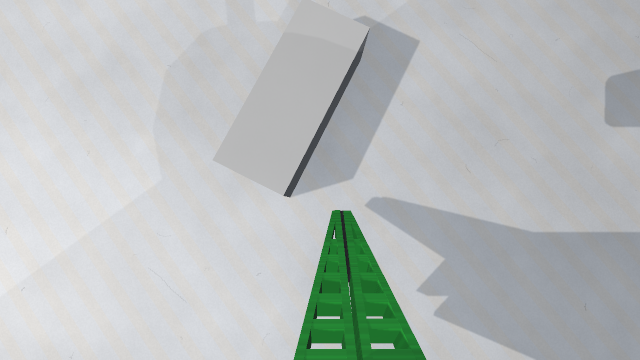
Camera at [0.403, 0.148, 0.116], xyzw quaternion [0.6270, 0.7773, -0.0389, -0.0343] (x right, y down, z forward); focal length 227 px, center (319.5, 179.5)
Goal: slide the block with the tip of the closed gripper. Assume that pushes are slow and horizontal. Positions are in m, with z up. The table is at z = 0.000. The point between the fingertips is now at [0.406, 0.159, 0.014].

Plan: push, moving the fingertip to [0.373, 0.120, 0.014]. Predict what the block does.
It slides, and turns clockwise by about 25° (seen from above).

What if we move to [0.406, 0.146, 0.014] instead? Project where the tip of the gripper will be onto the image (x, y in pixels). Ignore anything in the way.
[311, 207]
